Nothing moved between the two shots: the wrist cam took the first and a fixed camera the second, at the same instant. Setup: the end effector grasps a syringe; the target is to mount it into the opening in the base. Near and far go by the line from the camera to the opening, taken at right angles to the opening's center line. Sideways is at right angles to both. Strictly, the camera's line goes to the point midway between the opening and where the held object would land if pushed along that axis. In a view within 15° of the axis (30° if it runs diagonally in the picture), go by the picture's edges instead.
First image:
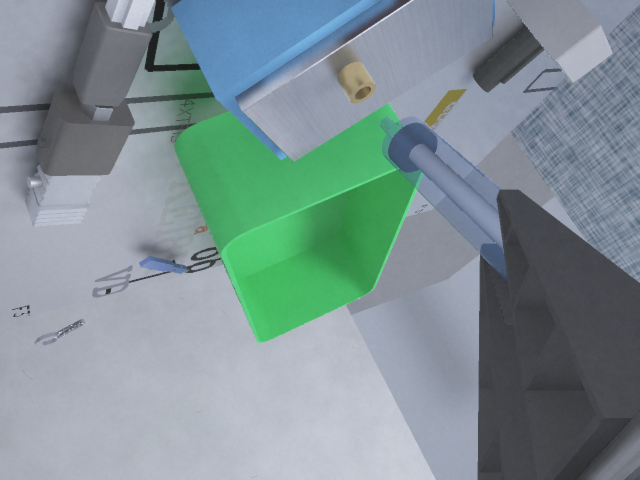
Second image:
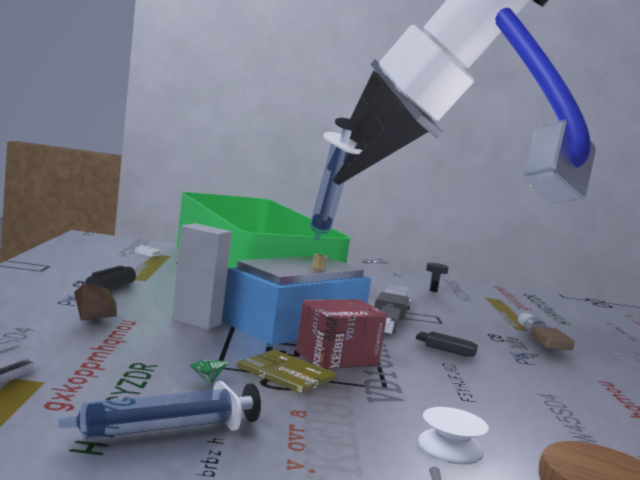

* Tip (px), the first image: [385, 122]
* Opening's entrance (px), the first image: [362, 93]
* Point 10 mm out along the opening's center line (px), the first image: [376, 114]
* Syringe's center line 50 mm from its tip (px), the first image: [475, 206]
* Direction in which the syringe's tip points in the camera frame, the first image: [-0.46, -0.64, 0.62]
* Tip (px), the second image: [317, 240]
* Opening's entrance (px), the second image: [320, 255]
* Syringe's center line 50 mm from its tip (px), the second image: [331, 185]
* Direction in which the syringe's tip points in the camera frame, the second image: [-0.23, 0.84, 0.49]
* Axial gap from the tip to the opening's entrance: 12 mm
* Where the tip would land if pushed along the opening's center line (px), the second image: [315, 254]
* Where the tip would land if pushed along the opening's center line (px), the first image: [369, 96]

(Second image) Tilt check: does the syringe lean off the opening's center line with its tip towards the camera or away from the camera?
Away

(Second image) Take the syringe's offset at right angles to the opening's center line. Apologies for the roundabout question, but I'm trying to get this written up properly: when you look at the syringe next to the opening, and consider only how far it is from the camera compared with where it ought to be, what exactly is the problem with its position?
It's too far from the camera

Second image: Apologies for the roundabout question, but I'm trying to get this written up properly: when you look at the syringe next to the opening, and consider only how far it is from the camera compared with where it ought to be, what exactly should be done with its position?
Move it closer to the camera

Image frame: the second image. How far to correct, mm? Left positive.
-4 mm

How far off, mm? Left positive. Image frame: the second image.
4 mm

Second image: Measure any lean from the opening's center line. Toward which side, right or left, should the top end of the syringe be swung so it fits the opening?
left

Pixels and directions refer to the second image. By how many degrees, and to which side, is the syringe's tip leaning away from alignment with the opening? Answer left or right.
6 degrees, left

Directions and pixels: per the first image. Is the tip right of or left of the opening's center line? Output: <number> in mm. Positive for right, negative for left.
1

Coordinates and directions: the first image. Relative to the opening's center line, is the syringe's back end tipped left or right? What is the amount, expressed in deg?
Right, 11°

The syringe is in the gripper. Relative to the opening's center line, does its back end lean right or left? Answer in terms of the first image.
Right

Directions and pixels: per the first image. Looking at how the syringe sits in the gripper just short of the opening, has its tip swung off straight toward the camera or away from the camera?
Its tip has swung 18° away from the camera.
